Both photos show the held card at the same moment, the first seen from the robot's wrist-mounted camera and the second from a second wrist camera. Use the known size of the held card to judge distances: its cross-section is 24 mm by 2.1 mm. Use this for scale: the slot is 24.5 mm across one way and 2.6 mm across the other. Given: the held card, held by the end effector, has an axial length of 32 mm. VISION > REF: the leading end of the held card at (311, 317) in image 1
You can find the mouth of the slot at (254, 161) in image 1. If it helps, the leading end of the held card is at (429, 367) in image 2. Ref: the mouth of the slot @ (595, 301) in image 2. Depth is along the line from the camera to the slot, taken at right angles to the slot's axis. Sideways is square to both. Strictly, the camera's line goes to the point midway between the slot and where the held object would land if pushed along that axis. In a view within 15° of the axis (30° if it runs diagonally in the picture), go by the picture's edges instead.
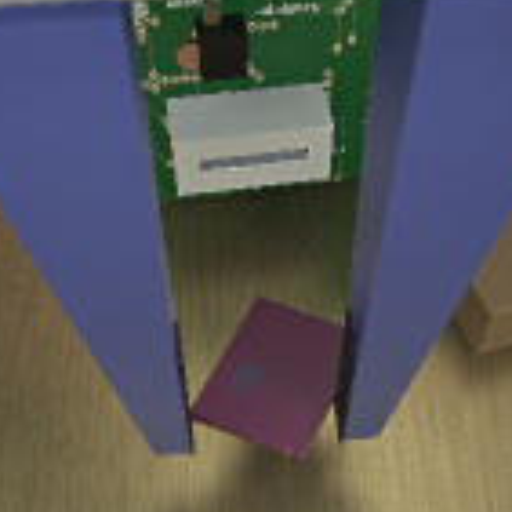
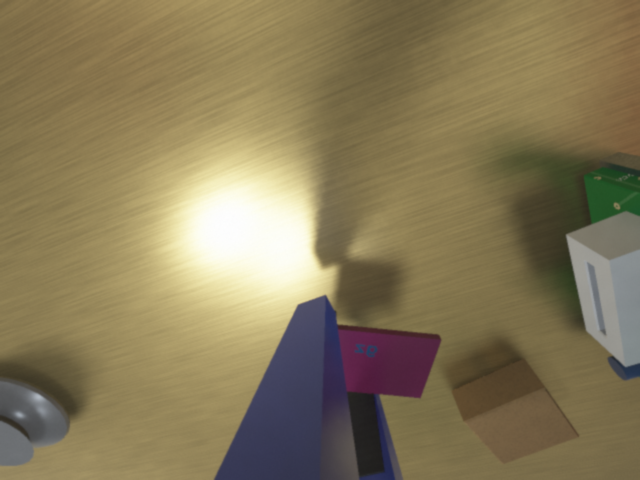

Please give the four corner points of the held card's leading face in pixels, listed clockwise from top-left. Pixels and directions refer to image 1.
(257, 294), (366, 333), (365, 340), (257, 302)
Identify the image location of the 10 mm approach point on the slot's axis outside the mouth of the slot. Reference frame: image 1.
(261, 193)
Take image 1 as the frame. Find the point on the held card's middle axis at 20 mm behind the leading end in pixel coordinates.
(270, 390)
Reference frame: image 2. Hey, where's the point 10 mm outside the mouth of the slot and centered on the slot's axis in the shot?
(554, 315)
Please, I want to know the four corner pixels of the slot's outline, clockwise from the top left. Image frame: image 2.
(585, 261), (593, 266), (605, 337), (598, 330)
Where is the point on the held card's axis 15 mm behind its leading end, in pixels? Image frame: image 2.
(379, 362)
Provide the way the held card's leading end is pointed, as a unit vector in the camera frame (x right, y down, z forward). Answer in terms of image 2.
[0.99, 0.10, 0.02]
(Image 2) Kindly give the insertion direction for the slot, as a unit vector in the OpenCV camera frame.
[0.88, -0.41, -0.22]
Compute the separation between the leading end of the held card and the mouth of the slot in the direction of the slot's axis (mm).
45.5
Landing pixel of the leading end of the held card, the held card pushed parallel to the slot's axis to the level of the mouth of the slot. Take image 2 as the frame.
(596, 312)
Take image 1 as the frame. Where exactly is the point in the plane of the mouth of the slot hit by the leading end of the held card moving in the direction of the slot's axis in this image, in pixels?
(274, 160)
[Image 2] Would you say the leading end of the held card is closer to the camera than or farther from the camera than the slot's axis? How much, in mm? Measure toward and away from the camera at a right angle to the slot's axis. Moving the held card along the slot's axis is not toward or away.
3.9 mm farther
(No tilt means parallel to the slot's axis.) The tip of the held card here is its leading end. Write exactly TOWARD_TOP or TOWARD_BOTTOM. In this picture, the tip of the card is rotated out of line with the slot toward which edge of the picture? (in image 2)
TOWARD_BOTTOM
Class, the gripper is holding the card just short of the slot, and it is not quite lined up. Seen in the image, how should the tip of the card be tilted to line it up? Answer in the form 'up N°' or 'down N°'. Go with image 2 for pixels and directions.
up 21°
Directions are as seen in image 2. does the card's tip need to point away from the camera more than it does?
no
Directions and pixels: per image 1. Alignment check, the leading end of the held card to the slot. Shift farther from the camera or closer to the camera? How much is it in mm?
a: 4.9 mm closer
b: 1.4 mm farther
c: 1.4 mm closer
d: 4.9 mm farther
c
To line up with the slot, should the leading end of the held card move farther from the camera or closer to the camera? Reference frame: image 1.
Closer
